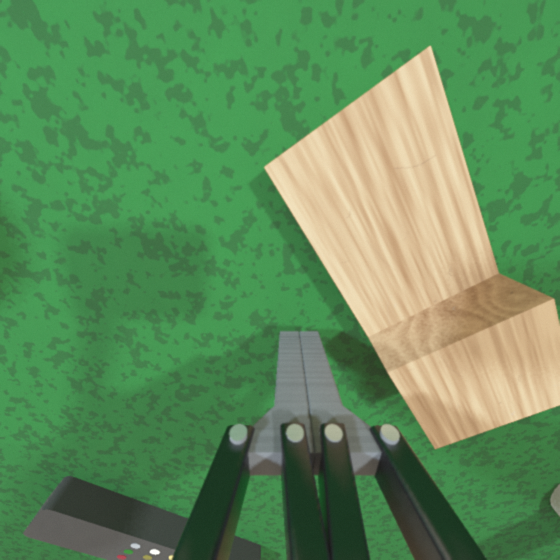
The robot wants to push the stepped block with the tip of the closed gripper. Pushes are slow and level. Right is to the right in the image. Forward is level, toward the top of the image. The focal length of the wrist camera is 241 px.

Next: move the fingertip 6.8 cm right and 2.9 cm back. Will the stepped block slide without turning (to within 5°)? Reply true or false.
false

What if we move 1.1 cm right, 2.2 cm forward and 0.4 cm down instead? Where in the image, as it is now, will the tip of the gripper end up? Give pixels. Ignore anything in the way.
[325, 294]

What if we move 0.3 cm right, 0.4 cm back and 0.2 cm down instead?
[305, 343]

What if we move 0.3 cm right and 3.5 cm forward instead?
[308, 269]

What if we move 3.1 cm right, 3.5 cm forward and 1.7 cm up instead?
[396, 287]

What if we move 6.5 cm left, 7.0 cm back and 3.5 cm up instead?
[154, 515]

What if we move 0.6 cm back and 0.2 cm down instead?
[298, 346]
